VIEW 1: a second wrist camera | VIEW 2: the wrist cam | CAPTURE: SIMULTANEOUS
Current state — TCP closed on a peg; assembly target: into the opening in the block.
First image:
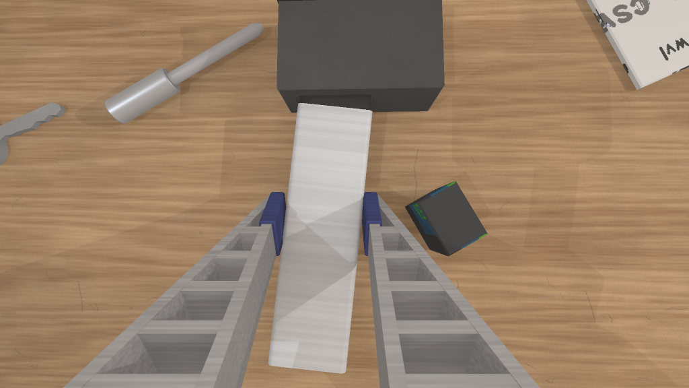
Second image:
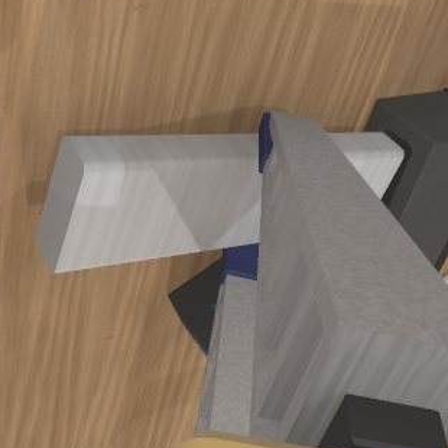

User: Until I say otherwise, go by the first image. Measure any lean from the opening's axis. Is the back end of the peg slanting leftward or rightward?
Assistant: It slants leftward.

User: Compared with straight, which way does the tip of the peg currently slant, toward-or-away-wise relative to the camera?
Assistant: Toward the camera

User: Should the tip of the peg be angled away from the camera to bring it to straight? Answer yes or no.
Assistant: yes

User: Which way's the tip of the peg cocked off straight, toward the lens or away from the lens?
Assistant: Toward
